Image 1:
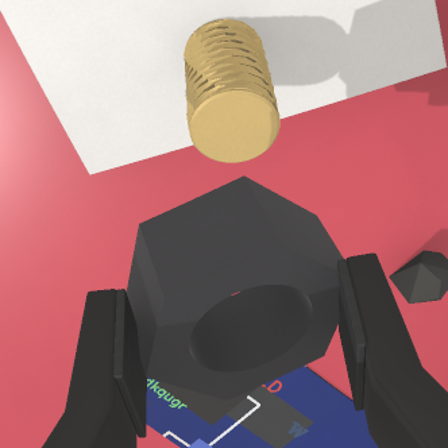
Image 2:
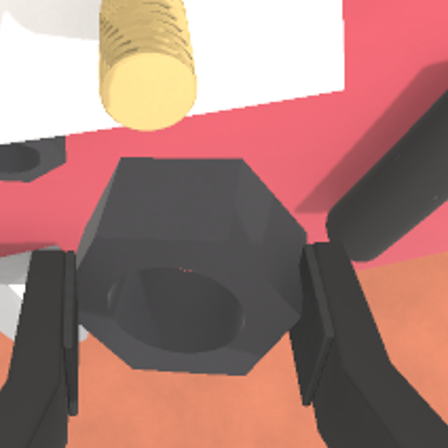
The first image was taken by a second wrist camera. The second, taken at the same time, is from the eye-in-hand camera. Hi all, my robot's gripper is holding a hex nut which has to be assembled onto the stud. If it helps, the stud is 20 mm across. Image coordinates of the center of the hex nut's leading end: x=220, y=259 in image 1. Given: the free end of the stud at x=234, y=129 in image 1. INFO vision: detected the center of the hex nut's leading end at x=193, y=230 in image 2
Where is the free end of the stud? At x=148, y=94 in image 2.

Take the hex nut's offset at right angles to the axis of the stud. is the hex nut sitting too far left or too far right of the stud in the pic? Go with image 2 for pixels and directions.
too far right
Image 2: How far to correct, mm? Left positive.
5.5 mm
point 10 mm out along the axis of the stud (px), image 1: x=239, y=159
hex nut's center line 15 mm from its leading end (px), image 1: x=248, y=321
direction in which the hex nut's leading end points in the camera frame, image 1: [-0.24, -0.48, 0.84]
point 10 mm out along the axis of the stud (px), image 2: x=151, y=127
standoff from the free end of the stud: 36.2 mm
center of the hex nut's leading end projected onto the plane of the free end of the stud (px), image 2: x=176, y=94
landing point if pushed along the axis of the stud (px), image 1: x=208, y=133
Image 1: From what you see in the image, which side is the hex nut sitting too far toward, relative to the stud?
The left
